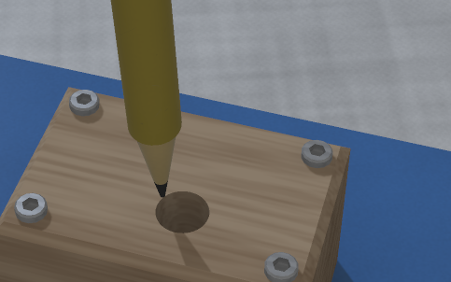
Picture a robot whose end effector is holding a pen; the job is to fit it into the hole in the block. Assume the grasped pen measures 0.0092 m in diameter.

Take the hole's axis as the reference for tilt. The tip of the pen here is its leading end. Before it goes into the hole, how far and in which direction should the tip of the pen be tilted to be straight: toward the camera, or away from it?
4° toward the camera
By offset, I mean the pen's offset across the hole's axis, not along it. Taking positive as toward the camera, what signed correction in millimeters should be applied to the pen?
+1.7 mm
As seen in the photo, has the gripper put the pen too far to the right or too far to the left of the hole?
It has put it too far to the left.
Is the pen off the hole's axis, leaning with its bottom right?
yes
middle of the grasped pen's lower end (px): [162, 195]
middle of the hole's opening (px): [182, 211]
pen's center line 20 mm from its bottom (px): [154, 125]
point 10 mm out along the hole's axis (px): [182, 174]
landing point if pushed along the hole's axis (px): [162, 204]
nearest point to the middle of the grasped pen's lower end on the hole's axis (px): [182, 202]
